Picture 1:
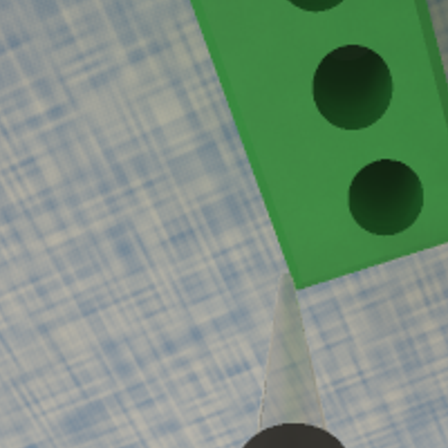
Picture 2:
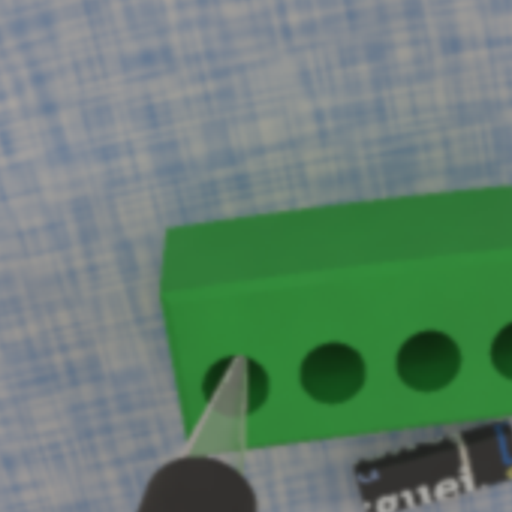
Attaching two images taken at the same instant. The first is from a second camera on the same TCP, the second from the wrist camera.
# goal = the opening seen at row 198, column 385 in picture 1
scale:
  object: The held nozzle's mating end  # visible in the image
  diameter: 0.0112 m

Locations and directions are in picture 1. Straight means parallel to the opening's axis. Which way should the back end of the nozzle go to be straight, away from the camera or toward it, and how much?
Toward the camera, 8 degrees.
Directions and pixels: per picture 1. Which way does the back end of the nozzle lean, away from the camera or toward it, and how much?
Away from the camera, 8 degrees.
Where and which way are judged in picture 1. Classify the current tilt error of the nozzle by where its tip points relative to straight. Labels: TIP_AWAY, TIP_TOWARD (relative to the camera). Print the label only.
TIP_TOWARD
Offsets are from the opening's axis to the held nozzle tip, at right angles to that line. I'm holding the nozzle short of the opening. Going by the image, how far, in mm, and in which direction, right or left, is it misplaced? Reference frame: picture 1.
17.6 mm, left
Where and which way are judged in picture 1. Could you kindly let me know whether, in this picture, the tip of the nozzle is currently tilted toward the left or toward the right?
The tip is tilted toward the left.
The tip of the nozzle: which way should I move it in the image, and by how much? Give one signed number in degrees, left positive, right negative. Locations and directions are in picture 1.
-2°
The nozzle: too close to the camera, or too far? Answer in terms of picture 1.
Too far
